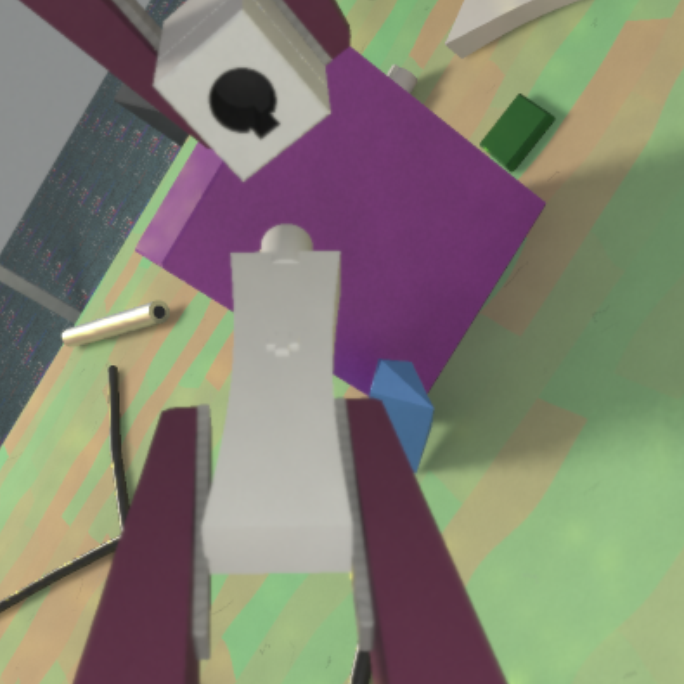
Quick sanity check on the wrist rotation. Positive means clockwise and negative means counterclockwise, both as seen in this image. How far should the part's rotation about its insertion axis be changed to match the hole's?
-38°
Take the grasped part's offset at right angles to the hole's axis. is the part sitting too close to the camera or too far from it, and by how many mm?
too far from the camera, 21.7 mm
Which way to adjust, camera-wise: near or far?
Near.
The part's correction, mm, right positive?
-5.8 mm
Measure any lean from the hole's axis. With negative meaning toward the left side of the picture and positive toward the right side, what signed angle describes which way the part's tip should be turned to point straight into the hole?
-2°
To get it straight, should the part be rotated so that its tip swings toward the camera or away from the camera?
Toward the camera
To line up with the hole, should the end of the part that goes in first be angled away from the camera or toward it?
toward
